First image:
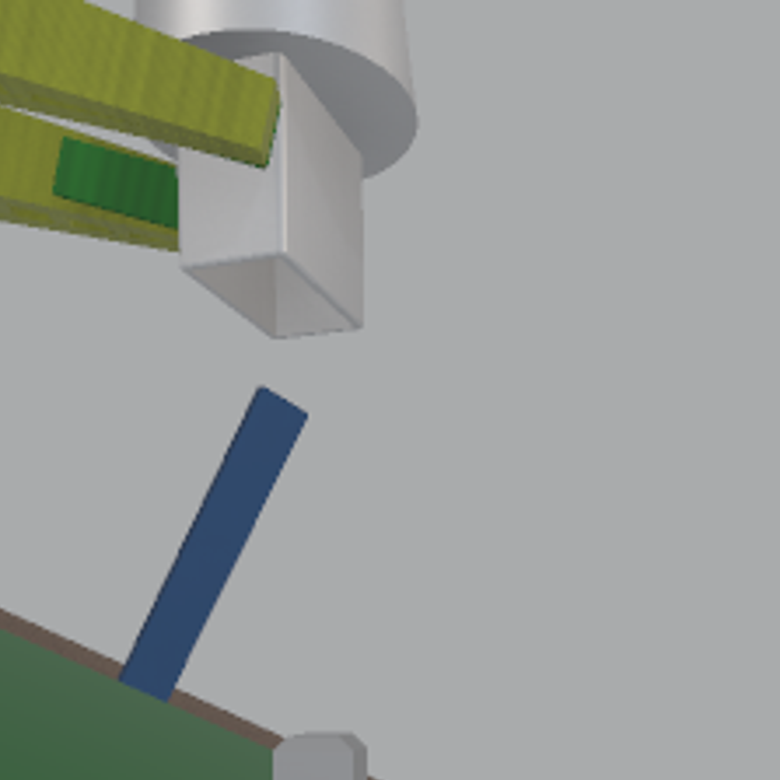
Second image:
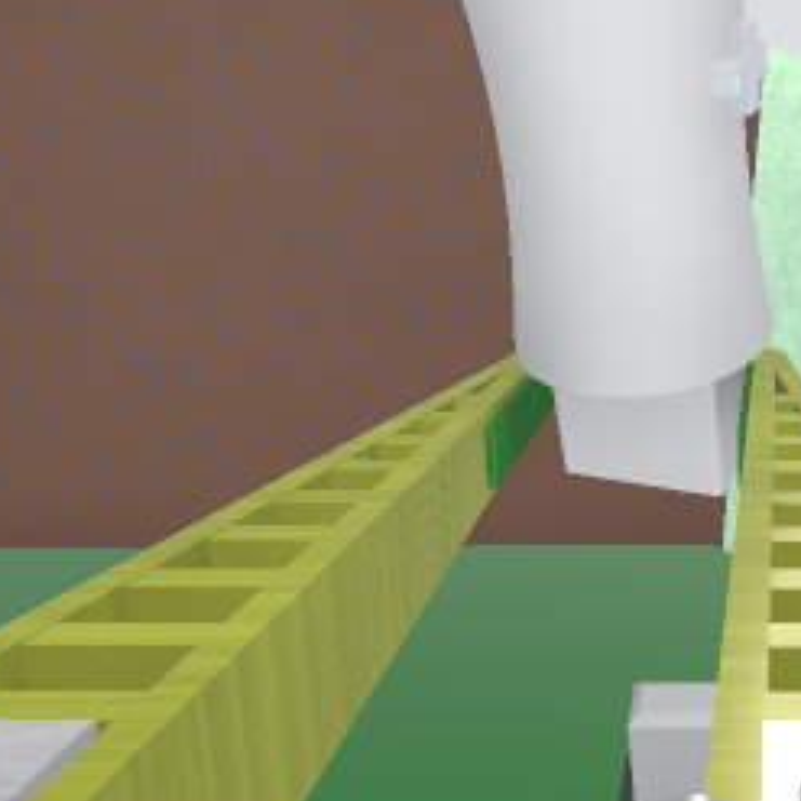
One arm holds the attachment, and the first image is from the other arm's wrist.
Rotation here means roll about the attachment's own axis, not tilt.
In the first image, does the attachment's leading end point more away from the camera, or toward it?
Toward

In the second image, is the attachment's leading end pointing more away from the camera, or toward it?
Away

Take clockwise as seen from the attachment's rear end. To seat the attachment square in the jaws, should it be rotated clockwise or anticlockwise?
Anticlockwise
